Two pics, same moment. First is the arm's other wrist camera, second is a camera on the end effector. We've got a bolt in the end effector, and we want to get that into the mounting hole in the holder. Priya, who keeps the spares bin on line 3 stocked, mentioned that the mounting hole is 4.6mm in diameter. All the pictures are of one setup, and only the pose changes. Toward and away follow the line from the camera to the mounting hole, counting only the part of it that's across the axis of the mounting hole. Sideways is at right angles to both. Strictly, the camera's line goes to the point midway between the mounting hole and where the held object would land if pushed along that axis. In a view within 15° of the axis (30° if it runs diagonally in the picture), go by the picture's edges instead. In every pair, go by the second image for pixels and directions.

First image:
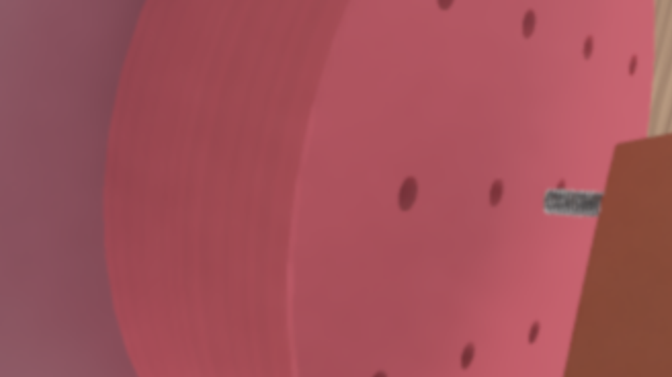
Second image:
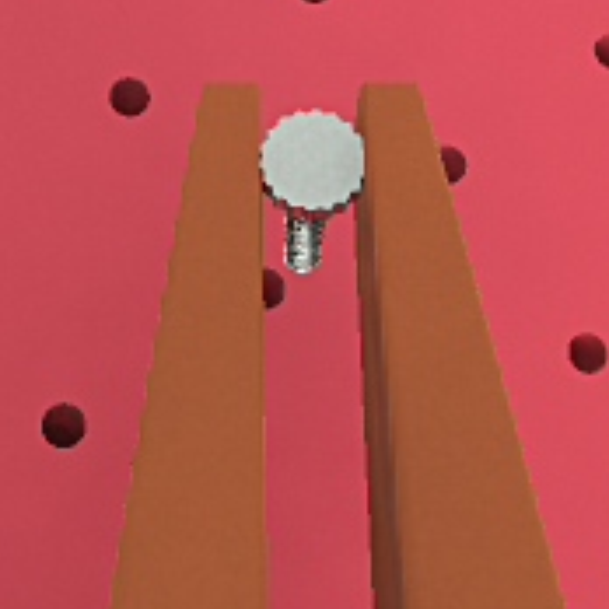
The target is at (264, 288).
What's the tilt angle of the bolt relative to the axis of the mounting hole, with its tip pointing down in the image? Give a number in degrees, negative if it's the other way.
4

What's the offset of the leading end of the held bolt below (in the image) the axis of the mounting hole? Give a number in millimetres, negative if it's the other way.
-2.0

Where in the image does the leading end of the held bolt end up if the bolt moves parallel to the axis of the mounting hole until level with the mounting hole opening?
(287, 271)

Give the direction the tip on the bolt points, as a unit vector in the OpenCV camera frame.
[0.00, 0.39, 0.92]

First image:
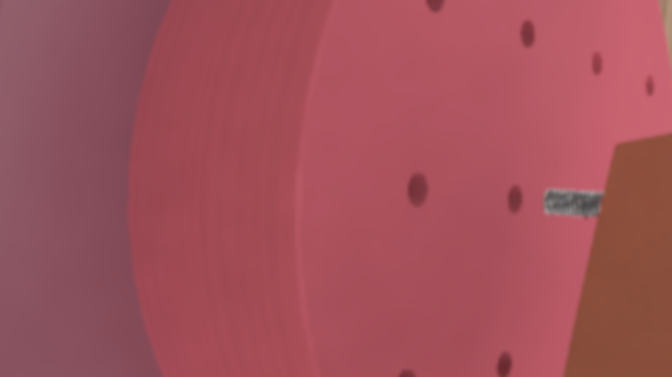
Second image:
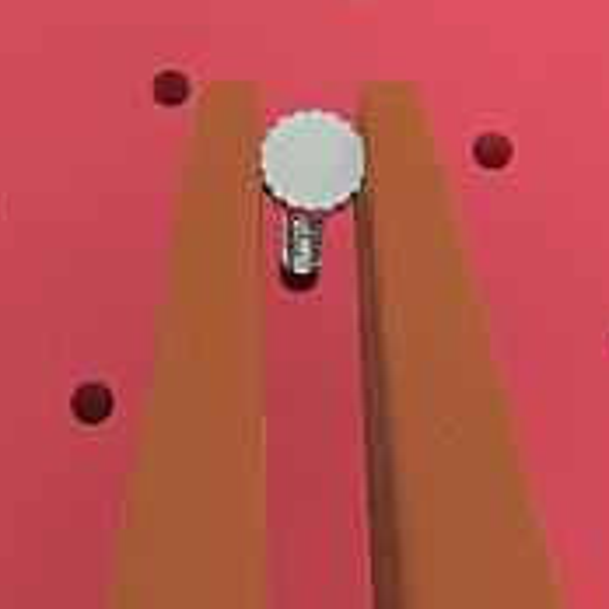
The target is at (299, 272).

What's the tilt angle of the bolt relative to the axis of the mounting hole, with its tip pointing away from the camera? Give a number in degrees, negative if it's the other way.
0

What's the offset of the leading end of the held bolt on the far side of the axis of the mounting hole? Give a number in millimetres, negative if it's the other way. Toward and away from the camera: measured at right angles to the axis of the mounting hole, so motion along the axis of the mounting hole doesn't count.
0.0

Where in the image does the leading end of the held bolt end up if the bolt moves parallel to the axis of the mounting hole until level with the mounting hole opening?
(299, 272)

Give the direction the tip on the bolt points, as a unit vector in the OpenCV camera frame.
[0.00, 0.39, 0.92]

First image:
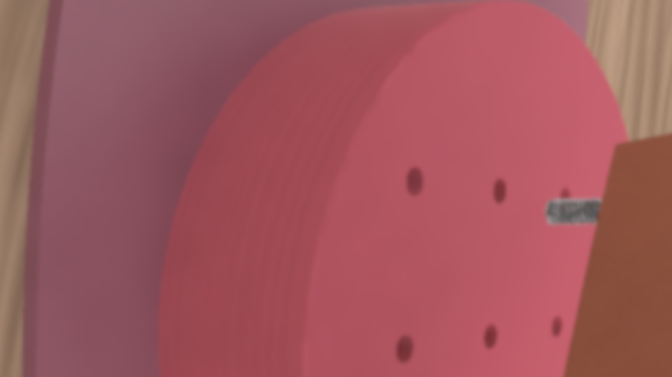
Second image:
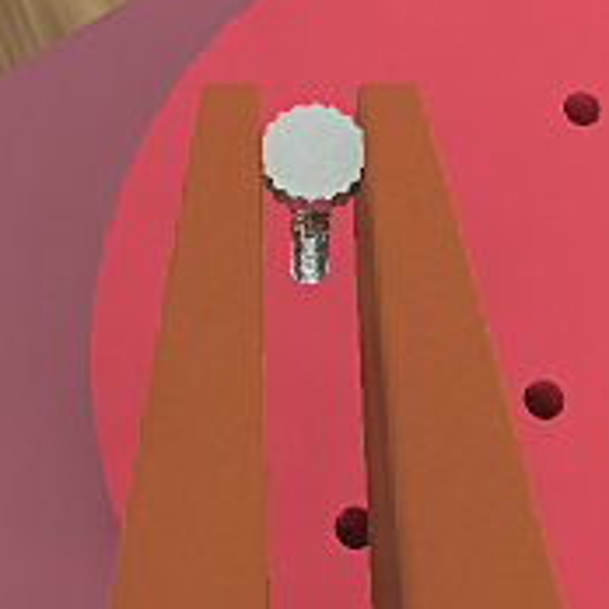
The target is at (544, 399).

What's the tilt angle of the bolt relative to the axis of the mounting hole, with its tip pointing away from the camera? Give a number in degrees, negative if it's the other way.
-3

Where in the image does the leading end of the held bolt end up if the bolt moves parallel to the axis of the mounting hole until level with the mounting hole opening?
(301, 319)

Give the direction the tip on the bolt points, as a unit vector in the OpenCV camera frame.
[0.03, 0.45, 0.89]

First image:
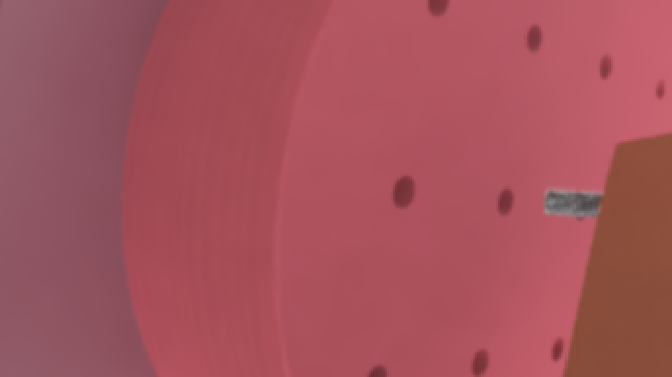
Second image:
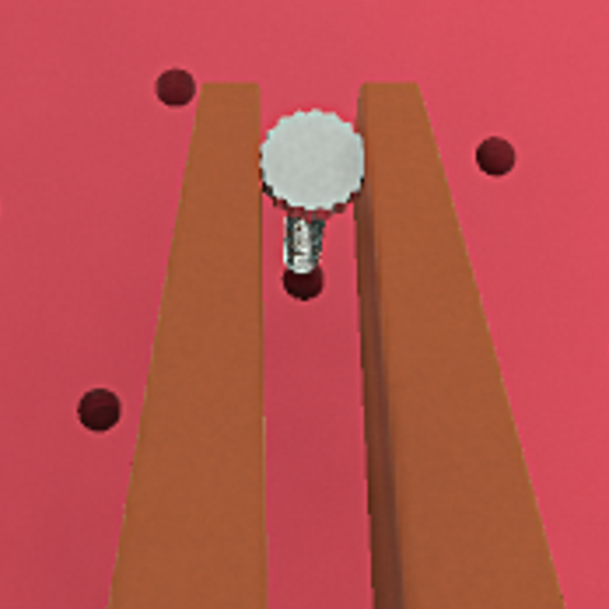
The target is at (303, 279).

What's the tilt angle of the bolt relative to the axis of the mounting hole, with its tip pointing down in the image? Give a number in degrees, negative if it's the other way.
6

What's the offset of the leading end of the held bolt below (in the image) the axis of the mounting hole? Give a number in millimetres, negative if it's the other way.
-1.0

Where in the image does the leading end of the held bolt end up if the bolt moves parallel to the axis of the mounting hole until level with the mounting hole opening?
(295, 270)

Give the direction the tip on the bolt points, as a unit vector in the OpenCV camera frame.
[0.00, 0.39, 0.92]

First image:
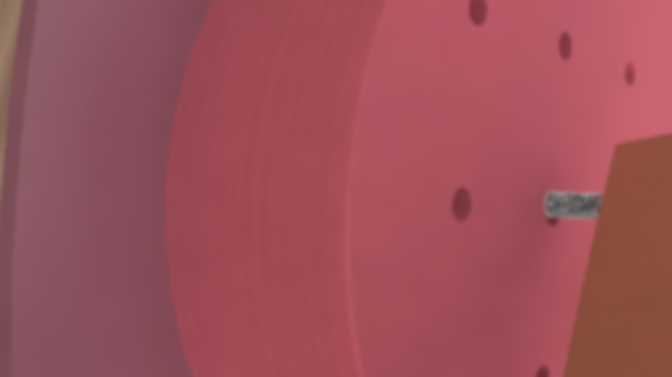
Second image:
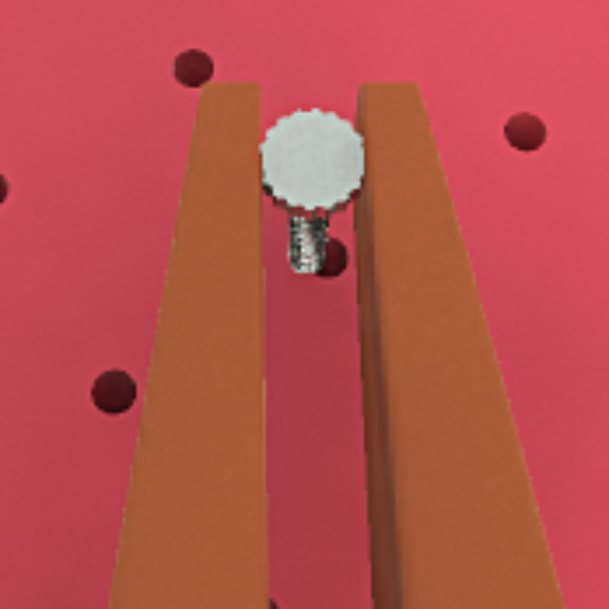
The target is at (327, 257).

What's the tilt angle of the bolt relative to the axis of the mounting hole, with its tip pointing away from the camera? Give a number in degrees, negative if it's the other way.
0

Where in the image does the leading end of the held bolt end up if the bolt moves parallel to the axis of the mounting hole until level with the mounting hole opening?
(306, 257)

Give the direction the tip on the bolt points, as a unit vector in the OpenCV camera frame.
[0.02, 0.39, 0.92]
